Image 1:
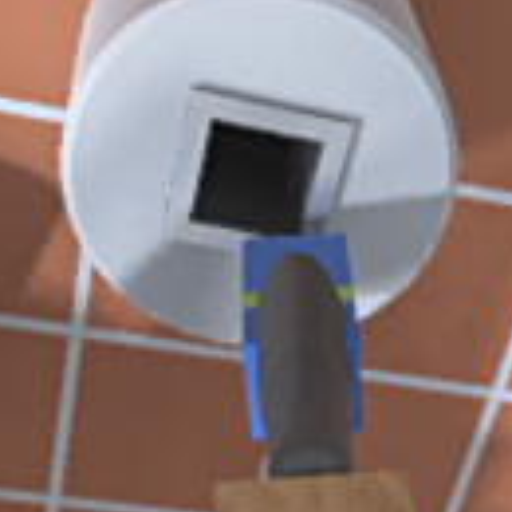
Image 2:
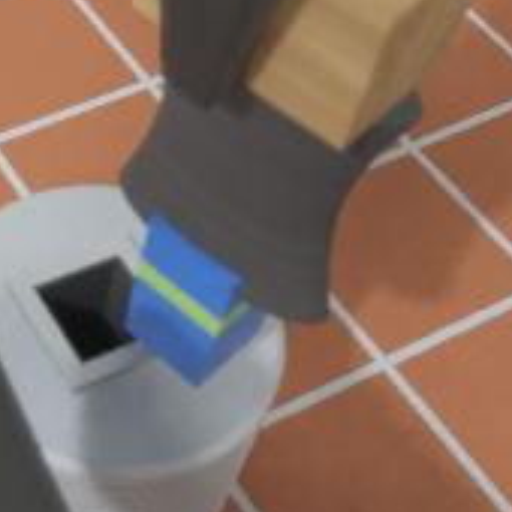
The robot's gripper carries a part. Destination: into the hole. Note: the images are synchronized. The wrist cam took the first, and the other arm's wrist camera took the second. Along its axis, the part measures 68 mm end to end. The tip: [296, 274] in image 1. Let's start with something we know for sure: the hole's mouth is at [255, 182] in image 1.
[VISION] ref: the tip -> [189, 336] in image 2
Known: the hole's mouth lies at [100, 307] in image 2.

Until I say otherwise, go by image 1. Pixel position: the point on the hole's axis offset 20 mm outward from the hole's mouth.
[263, 270]
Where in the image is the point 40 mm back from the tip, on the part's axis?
[312, 488]
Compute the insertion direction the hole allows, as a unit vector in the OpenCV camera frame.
[-0.10, -0.62, 0.78]
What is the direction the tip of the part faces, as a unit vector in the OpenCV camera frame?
[-0.07, -0.63, 0.78]
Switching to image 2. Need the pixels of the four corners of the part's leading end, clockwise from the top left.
[131, 335], [184, 289], [247, 338], [194, 387]
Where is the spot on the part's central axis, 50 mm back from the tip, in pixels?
[278, 55]
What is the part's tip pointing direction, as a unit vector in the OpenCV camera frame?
[-0.01, 0.59, 0.81]
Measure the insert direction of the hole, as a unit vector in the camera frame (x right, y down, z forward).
[-0.03, 0.61, 0.79]
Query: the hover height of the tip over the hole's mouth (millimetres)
2 mm
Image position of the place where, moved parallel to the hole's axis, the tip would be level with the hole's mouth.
[186, 345]
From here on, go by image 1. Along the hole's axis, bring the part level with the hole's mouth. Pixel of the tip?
[295, 266]
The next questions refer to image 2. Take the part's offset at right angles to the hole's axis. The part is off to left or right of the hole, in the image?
Right
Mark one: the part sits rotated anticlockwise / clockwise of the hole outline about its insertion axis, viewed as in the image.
anticlockwise
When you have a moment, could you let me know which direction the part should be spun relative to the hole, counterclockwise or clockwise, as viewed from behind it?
Clockwise
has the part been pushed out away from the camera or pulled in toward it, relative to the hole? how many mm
pulled in toward the camera, 2 mm
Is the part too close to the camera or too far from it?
Too close
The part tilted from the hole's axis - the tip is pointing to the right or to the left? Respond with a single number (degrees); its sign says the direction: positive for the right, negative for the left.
1
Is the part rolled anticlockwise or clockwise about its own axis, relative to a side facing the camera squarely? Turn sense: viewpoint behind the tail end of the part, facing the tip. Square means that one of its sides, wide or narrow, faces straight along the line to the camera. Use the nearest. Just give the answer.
Clockwise
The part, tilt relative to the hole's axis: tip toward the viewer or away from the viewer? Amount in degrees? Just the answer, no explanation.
Away, 1°
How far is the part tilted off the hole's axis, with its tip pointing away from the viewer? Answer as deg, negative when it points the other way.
1
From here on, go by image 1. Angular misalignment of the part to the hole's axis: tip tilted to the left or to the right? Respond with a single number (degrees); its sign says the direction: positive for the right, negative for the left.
2
